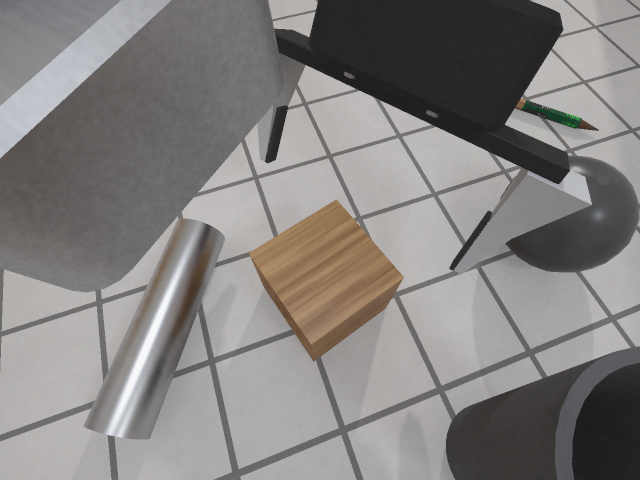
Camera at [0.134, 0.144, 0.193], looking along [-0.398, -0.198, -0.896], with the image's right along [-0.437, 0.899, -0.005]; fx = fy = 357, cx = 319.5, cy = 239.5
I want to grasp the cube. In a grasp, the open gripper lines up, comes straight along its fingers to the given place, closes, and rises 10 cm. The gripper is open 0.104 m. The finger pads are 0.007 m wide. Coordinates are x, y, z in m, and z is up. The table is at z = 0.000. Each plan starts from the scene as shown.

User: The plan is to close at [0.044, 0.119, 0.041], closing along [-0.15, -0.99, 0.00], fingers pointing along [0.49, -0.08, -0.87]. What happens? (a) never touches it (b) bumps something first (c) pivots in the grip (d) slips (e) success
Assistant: a

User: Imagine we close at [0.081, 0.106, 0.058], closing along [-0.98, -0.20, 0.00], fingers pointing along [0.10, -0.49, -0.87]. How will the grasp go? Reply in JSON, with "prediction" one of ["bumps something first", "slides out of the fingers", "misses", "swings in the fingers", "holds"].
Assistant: {"prediction": "misses"}

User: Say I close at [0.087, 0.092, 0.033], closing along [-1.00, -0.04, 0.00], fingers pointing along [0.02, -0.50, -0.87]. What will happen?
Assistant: It slips out as the fingers close.

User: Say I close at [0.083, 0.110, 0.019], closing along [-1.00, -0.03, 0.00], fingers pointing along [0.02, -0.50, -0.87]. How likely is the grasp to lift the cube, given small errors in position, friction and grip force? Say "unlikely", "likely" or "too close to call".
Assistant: likely

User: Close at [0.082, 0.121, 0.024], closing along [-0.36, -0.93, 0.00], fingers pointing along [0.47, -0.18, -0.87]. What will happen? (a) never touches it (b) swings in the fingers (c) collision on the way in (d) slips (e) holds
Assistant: e
